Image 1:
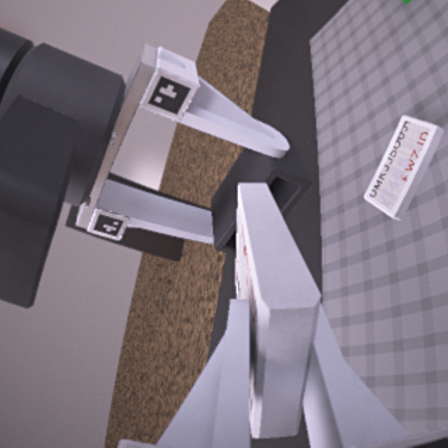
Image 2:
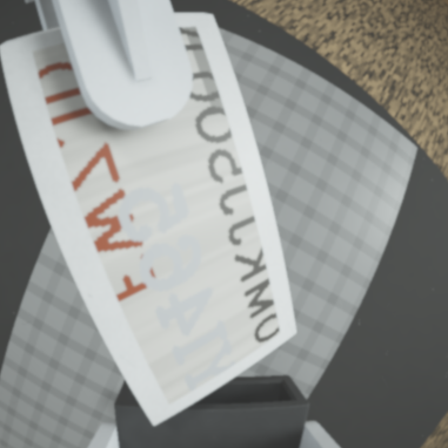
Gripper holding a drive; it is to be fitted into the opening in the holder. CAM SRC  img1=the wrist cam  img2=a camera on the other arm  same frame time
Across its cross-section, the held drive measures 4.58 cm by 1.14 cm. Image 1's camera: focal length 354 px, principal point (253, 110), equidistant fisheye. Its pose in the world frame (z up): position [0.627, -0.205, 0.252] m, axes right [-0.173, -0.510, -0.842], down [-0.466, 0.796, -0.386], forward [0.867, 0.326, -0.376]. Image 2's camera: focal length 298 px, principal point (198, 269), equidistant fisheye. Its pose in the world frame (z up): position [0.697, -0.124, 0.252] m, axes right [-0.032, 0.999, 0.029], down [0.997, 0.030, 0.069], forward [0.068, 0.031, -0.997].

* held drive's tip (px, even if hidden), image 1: (249, 233)
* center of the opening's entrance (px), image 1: (260, 219)
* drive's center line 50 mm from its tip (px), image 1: (263, 295)
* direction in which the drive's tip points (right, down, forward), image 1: [-0.09, -0.06, 0.99]
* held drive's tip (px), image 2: (222, 372)
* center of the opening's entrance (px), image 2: (212, 391)
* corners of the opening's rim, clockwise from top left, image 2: (137, 379), (281, 380), (293, 398), (130, 399)
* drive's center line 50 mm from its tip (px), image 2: (159, 187)
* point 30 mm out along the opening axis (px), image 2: (217, 294)
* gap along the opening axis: 10 mm
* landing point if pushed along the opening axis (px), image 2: (219, 402)
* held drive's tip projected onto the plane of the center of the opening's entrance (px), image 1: (247, 217)
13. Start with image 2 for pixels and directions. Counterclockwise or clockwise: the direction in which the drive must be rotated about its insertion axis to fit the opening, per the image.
clockwise
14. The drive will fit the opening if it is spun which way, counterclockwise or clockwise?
clockwise
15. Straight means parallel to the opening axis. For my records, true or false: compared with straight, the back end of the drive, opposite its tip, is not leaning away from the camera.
True
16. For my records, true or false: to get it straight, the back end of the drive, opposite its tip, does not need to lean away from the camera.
False
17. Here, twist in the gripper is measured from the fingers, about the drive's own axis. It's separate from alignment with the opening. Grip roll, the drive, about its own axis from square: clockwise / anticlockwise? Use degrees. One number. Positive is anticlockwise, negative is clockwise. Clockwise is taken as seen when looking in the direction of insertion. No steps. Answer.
0
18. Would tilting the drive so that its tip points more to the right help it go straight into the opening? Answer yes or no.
no
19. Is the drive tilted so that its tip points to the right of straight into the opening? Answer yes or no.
yes
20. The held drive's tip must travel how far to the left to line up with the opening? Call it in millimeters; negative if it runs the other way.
2
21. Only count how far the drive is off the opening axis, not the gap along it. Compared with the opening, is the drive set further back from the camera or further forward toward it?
Further forward
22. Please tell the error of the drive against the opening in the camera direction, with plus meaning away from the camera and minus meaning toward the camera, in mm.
-6 mm
